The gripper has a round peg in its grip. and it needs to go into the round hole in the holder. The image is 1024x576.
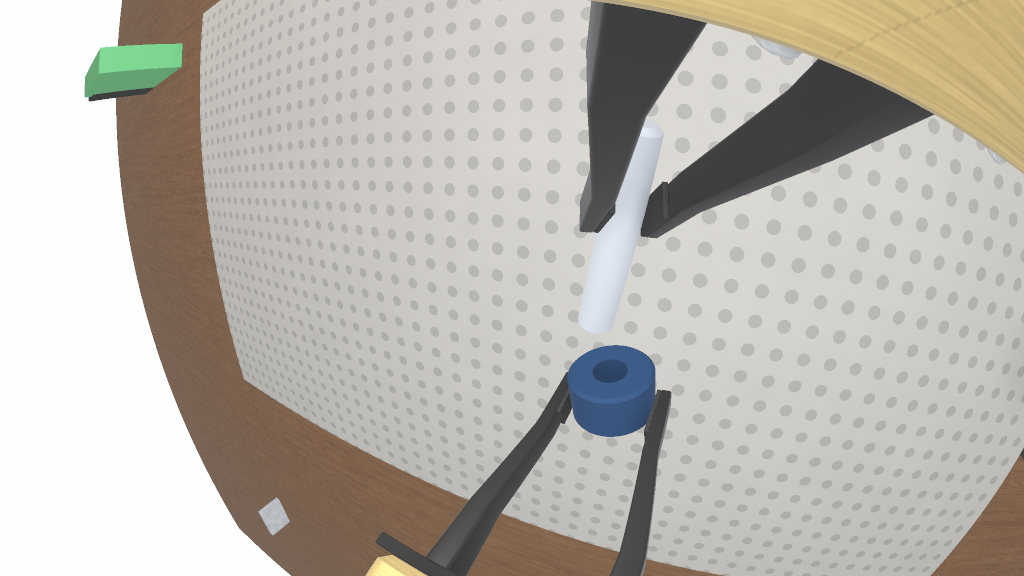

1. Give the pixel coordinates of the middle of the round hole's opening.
[610, 370]
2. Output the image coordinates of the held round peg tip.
[594, 324]
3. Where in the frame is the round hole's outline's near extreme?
[611, 382]
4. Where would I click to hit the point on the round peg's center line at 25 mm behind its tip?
[607, 274]
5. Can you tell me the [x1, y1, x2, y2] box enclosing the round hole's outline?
[592, 359, 628, 382]
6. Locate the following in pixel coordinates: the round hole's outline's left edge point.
[592, 372]
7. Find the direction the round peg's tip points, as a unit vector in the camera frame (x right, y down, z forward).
[-0.06, 0.75, 0.65]
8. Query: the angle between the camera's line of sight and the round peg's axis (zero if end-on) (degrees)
46
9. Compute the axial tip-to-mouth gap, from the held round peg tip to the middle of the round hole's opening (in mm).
24
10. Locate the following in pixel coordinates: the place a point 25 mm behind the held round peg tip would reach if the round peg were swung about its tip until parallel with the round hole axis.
[586, 266]
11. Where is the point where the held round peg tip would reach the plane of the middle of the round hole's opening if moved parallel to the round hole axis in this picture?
[600, 372]
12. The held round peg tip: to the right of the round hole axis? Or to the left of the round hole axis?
left
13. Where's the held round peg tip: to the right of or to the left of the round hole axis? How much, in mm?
4 mm left
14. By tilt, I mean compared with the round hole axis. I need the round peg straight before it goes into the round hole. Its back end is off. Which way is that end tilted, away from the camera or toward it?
Toward the camera.
